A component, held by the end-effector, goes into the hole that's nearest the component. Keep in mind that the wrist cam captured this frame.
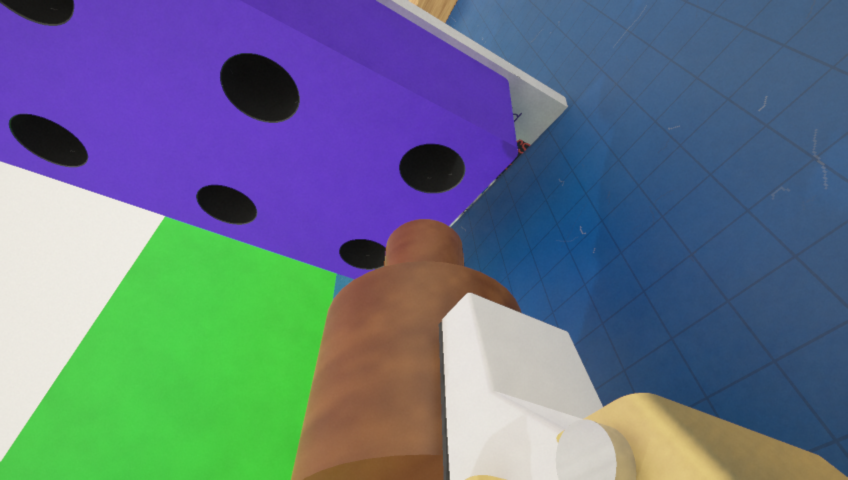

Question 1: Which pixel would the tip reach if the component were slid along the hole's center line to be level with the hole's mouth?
(429, 163)
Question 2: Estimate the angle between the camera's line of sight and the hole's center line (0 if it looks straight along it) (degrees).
42 deg
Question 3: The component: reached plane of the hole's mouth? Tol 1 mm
No
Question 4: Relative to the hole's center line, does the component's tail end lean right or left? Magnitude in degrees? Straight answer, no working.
Right, 3 deg
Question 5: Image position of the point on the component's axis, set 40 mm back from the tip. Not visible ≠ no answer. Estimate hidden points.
(424, 416)
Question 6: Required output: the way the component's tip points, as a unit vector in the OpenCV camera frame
[0.00, -0.66, 0.75]
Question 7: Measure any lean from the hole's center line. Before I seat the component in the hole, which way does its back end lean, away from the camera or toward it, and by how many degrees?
Toward the camera, by 10 degrees.
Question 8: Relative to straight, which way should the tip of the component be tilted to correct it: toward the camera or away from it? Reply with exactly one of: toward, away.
toward
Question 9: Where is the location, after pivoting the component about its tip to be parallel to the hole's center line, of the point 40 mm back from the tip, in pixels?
(412, 432)
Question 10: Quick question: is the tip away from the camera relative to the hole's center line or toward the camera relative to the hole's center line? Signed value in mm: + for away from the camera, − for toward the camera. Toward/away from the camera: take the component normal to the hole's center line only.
-2.2
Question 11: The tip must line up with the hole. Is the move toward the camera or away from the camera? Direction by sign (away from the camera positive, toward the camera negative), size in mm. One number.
2.2
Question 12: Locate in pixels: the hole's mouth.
(432, 170)
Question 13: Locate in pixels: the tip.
(424, 247)
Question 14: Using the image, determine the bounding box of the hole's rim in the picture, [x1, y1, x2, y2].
[400, 144, 464, 192]
